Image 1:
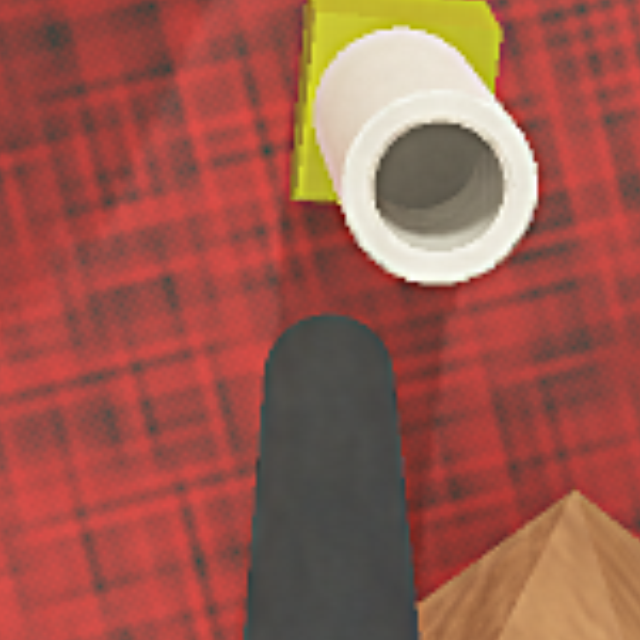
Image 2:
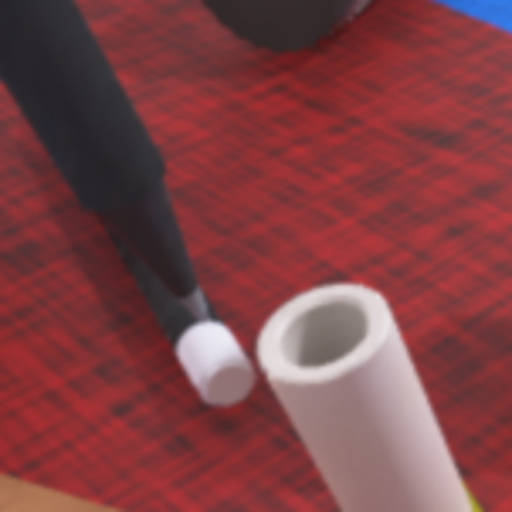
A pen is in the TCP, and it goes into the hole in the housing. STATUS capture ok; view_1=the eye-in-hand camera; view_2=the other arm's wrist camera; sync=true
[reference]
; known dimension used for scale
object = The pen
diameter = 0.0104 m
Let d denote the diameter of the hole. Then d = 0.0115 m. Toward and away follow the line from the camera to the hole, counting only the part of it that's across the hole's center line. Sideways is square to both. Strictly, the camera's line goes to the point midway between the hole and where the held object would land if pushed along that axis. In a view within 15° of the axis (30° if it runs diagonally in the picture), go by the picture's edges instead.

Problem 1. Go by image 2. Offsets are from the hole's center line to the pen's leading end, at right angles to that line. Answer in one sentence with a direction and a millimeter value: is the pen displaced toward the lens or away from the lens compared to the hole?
It is displaced 9 mm away from the lens.
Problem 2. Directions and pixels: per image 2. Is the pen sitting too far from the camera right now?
Yes
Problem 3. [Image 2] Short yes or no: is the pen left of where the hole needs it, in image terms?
Yes
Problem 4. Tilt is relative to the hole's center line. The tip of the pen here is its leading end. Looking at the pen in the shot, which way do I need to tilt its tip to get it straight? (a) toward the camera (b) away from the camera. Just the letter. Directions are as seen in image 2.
b
